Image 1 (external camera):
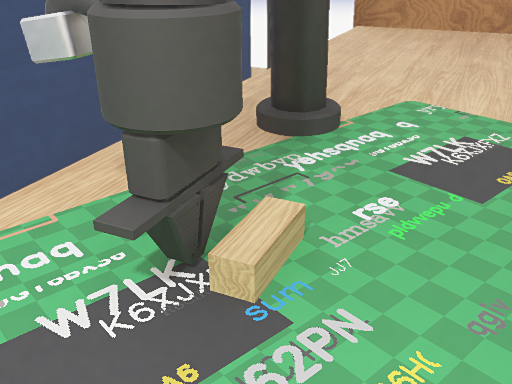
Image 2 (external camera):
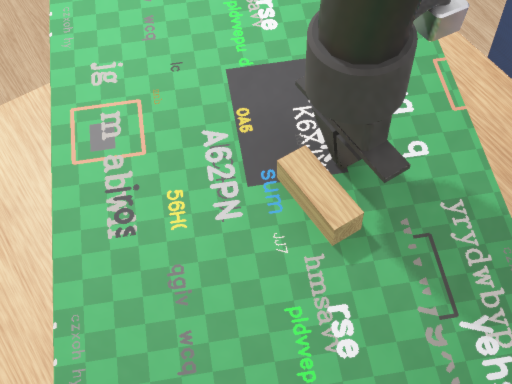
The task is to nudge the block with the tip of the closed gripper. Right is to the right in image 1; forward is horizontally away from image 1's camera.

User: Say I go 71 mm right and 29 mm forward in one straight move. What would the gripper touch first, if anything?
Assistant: The block
